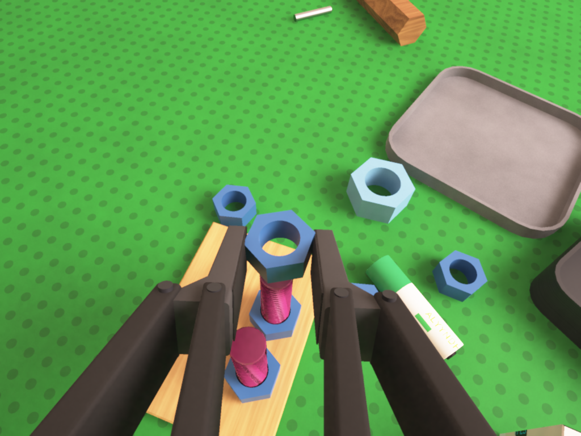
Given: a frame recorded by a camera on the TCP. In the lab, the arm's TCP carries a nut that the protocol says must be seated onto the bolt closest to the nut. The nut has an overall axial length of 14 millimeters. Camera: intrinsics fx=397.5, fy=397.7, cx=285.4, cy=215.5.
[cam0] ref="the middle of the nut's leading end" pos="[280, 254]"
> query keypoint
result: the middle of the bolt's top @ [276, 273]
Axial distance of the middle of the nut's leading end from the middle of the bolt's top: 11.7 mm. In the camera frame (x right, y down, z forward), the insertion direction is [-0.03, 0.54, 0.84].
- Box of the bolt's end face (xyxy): [260, 258, 292, 288]
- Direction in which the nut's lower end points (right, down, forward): [0.01, 0.57, 0.82]
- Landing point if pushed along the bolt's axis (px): [279, 266]

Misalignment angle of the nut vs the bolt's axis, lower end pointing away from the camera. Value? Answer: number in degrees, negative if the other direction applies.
-2

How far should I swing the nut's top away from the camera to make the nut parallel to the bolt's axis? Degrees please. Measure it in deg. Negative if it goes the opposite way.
-2

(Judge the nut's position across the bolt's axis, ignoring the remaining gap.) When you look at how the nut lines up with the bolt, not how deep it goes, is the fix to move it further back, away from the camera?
No
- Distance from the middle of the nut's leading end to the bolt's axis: 3.8 mm
